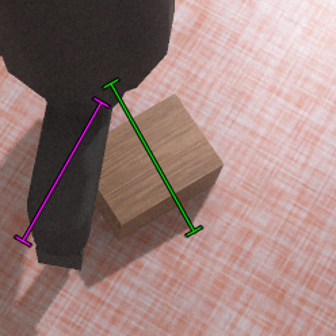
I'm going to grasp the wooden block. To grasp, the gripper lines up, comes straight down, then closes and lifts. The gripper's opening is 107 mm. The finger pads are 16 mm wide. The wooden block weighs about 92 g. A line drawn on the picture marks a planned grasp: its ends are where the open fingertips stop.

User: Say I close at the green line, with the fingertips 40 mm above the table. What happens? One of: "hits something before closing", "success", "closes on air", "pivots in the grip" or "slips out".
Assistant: closes on air
